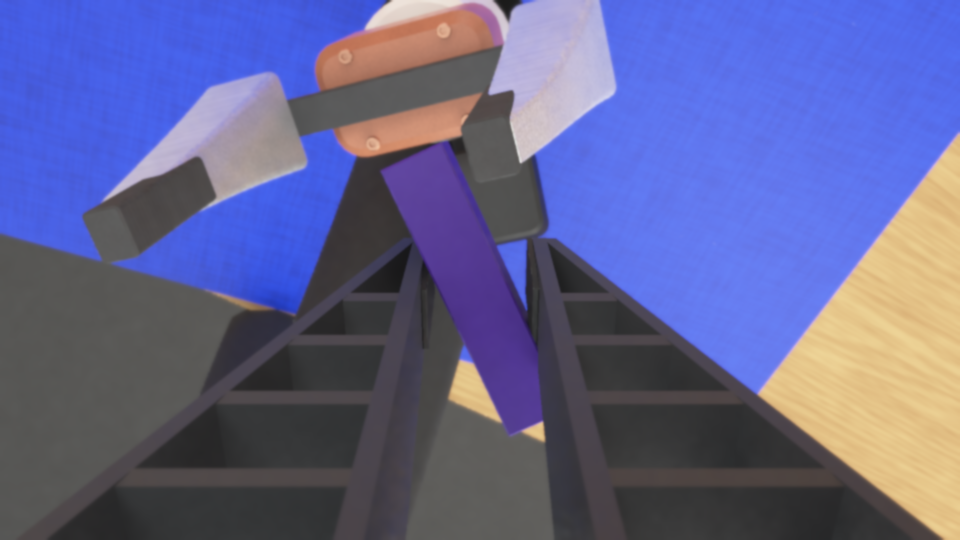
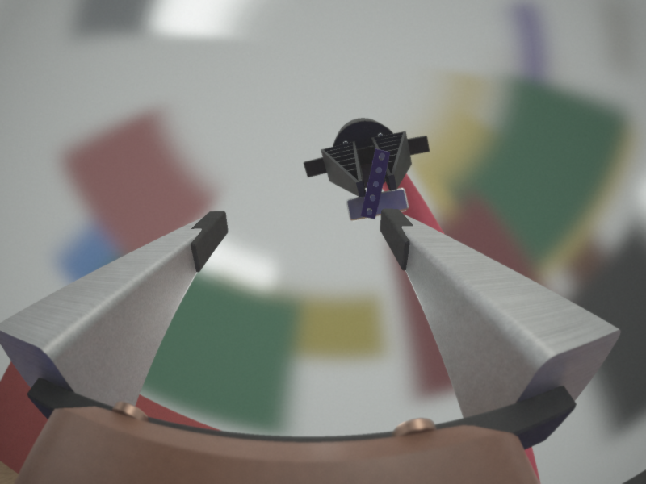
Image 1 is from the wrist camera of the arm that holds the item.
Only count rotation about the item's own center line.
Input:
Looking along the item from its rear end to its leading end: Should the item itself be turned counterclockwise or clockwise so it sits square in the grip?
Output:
Clockwise
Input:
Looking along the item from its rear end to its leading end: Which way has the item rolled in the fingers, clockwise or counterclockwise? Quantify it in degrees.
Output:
25° counterclockwise
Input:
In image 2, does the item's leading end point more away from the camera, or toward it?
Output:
Toward
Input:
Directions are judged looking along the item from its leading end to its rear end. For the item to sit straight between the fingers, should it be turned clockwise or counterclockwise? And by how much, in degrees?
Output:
25° counterclockwise
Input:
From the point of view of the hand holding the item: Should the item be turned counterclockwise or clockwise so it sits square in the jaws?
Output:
Clockwise
